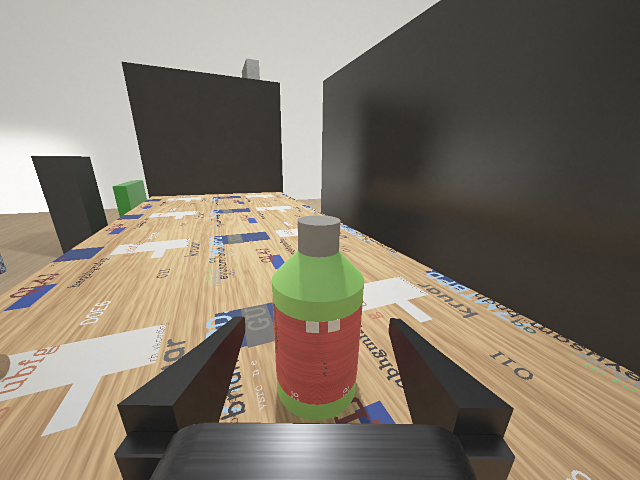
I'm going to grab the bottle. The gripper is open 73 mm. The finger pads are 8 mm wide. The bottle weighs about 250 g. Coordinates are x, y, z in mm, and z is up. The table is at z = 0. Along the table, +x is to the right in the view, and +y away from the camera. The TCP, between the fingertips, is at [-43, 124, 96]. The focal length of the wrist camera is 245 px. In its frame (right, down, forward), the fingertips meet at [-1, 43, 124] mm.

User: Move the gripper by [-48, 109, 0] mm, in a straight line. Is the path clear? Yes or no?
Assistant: No

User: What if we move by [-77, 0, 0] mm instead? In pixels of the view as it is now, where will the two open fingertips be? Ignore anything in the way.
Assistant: [91, 320] and [236, 322]

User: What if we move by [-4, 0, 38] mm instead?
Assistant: [228, 252] and [388, 254]

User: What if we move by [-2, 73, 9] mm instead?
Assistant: [268, 253] and [362, 254]

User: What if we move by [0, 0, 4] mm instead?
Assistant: [244, 317] and [389, 318]

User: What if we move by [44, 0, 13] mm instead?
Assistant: [332, 301] and [480, 303]

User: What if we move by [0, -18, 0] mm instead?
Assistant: [233, 349] and [400, 350]

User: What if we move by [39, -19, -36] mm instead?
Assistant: [320, 410] and [471, 412]

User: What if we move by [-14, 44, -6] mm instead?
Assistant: [244, 288] and [351, 289]
